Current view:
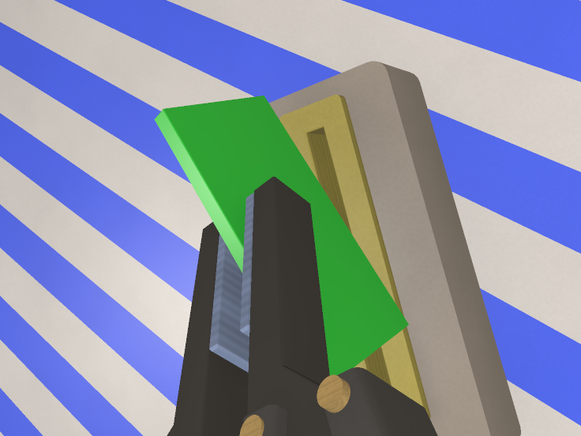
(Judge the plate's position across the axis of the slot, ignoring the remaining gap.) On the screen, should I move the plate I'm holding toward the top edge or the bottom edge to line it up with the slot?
bottom
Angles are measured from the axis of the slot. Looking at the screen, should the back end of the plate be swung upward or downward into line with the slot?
upward
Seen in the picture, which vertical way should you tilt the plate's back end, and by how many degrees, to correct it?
Up, 8°
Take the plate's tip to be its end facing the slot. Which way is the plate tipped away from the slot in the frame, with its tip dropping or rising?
rising
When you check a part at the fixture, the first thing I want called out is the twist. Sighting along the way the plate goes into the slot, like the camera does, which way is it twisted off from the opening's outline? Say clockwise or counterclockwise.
counterclockwise
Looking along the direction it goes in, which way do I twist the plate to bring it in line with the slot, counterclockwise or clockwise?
Twist it 17° clockwise.
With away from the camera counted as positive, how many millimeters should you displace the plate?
-0.9 mm
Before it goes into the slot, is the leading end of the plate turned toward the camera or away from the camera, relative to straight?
toward
